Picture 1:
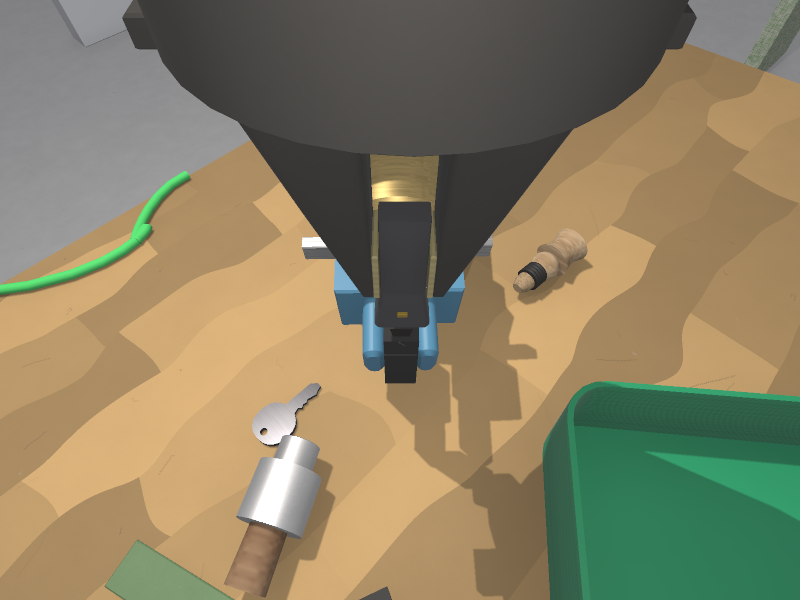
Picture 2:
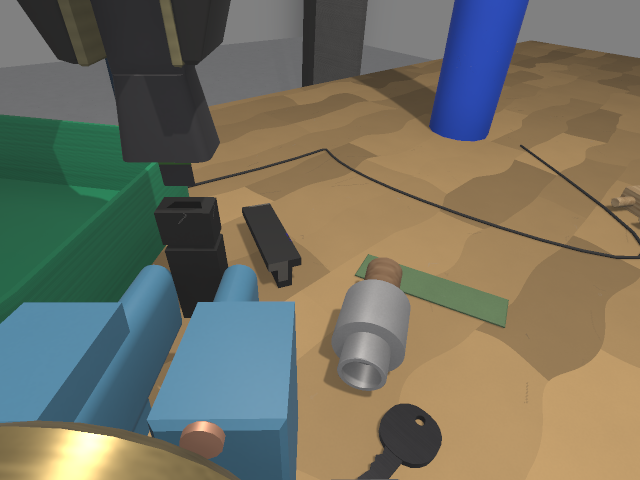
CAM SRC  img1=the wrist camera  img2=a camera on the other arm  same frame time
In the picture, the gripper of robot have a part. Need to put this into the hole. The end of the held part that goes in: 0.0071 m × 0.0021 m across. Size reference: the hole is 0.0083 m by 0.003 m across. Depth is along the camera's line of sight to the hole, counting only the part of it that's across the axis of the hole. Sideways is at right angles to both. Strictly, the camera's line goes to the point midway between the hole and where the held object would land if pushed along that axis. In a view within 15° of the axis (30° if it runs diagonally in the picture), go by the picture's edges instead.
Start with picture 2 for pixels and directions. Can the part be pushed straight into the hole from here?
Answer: Yes. It's lined up and straight, so push it straight in.
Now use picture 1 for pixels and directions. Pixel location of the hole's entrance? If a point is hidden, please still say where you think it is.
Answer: [401, 332]
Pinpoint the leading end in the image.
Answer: [401, 324]
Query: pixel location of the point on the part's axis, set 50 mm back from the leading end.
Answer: [404, 223]
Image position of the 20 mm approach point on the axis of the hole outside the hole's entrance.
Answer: [402, 300]
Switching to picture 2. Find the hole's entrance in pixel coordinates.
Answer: [185, 204]
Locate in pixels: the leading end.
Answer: [181, 183]
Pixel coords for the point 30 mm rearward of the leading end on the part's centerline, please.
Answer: [147, 35]
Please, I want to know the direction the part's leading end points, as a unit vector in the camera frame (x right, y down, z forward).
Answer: [0.00, 0.81, 0.59]
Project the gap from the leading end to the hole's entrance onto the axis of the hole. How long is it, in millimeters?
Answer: 5.5 mm
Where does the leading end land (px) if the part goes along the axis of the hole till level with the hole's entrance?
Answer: [186, 204]
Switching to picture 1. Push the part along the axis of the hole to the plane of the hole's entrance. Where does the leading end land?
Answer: [401, 332]
